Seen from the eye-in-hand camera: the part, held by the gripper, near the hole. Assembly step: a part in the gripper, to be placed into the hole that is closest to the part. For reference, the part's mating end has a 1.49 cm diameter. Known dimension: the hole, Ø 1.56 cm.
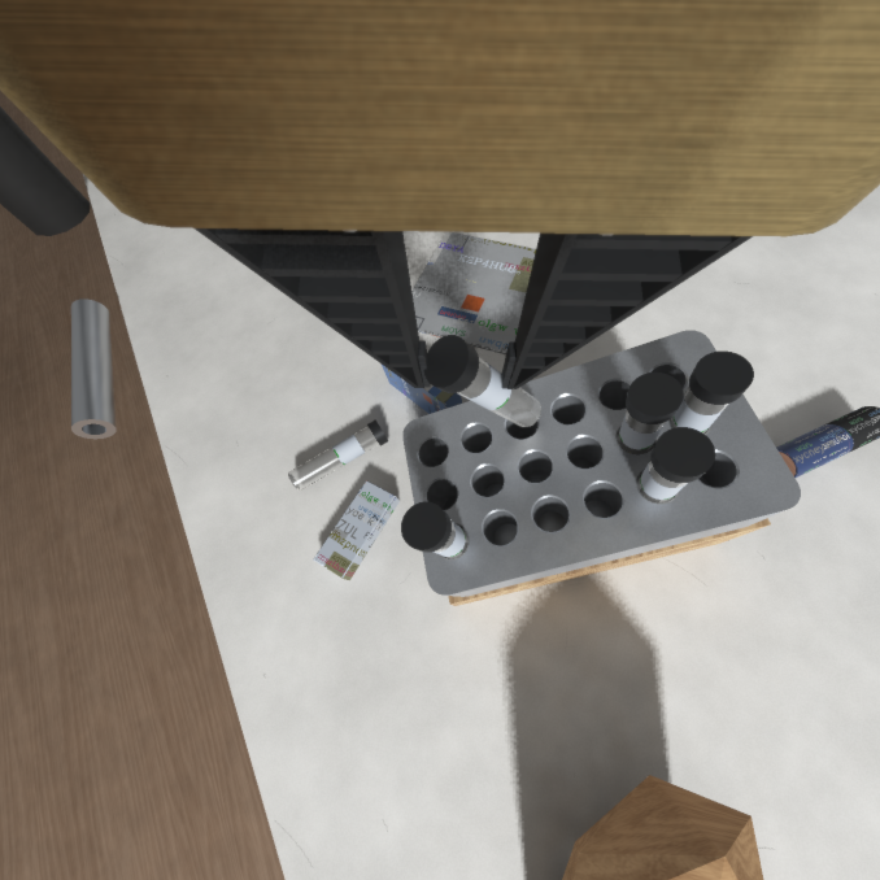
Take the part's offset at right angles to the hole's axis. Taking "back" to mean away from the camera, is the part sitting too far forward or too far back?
too far back
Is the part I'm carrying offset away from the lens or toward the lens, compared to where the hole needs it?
It's offset away from the lens.
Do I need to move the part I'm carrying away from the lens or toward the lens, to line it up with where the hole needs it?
I need to move it toward the lens.
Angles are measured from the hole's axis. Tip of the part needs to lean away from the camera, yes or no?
No
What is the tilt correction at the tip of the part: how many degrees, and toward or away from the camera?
8° toward the camera
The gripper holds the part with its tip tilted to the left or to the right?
The tip is tilted to the right.
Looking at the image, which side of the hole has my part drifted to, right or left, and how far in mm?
Right, 3.8 mm
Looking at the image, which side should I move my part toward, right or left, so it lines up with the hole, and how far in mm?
Left, 3.8 mm
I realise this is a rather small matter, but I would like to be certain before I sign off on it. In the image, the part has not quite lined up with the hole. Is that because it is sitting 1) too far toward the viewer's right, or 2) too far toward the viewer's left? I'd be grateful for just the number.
1
